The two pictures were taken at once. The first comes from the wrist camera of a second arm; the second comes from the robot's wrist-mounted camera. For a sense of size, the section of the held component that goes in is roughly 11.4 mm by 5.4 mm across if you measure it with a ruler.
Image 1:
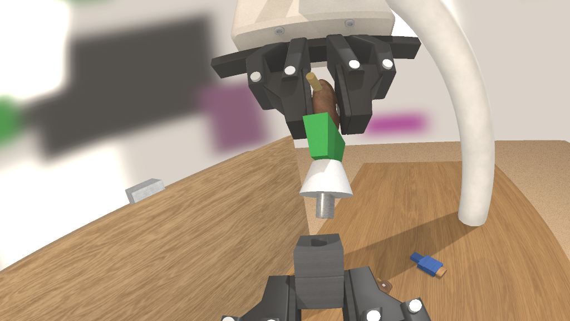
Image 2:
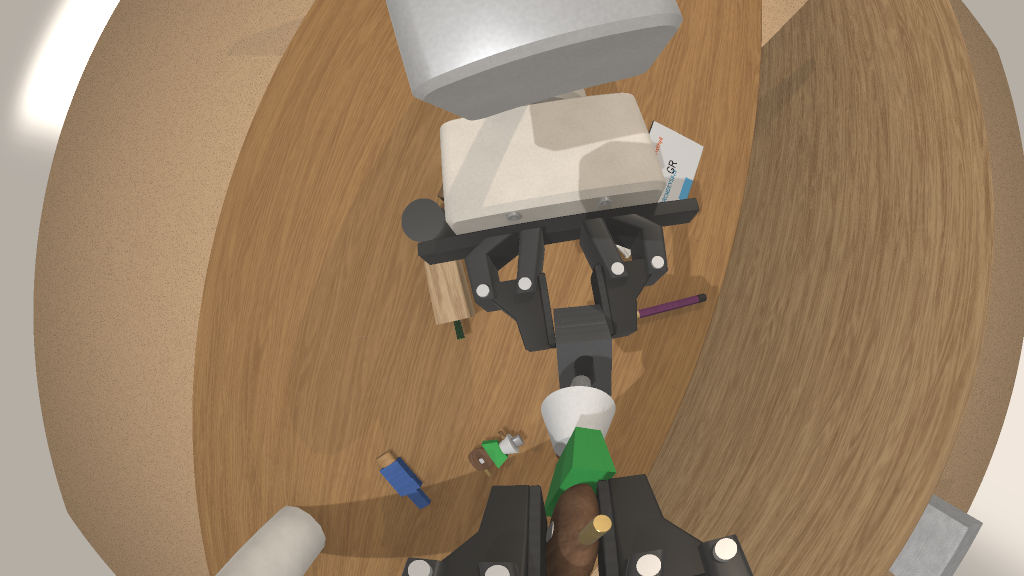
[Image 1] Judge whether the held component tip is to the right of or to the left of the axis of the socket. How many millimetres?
Right, 3 mm

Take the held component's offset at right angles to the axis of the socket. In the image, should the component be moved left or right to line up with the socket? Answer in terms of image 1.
Left

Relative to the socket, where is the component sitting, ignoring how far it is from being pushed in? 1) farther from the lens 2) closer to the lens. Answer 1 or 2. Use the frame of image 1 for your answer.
2

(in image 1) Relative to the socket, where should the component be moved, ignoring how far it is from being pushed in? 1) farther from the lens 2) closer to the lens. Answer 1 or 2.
1

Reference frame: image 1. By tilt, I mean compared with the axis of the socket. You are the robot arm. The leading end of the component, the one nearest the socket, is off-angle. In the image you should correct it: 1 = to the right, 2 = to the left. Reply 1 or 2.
1

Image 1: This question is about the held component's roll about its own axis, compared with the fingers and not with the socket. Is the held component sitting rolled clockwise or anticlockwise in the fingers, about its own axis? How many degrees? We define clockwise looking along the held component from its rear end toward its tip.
Clockwise, 16 degrees

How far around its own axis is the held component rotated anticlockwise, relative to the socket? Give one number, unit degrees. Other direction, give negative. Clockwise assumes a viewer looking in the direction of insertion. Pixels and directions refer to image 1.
-17

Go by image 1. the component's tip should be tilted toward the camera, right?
no
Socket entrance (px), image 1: [318, 241]
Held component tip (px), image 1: [325, 218]
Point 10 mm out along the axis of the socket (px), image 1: [317, 217]
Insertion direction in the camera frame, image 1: [0.07, 0.99, -0.12]
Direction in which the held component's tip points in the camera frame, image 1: [-0.07, 0.96, -0.28]
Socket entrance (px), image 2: [585, 371]
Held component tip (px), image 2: [578, 387]
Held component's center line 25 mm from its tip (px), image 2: [576, 459]
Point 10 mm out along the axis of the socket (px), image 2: [588, 391]
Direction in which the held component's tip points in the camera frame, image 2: [0.14, -0.57, 0.81]
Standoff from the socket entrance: 10 mm
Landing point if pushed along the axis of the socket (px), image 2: [576, 368]
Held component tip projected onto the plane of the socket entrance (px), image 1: [326, 242]

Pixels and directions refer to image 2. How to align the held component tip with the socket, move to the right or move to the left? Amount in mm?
Right, 3 mm

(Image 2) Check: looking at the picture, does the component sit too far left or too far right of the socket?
Too far left
